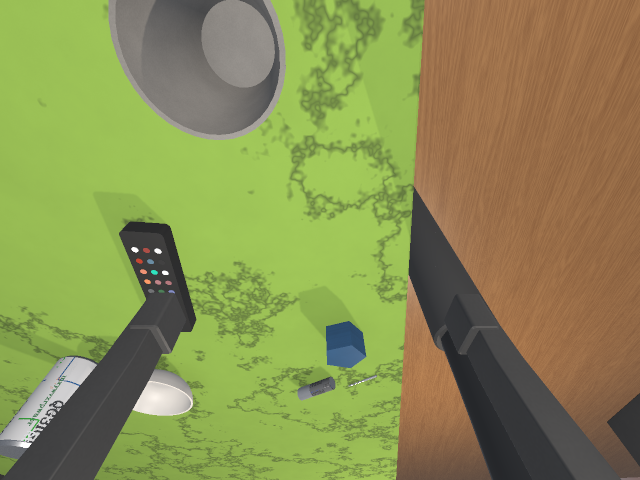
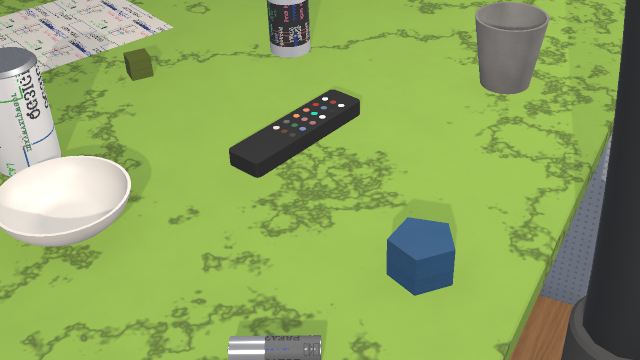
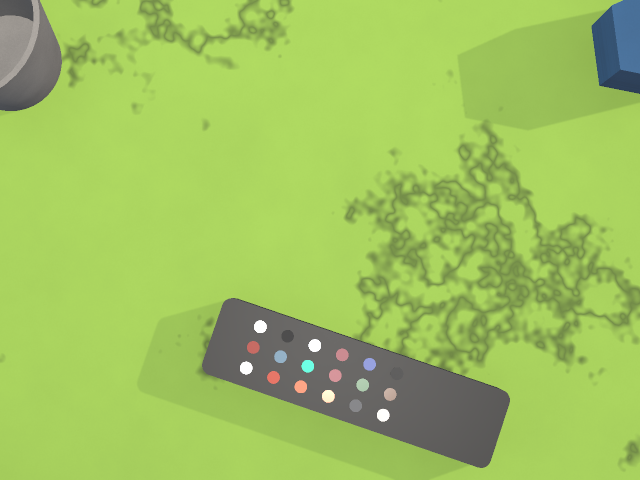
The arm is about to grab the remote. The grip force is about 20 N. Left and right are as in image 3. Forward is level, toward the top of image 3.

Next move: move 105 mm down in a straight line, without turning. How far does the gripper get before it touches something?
All the way
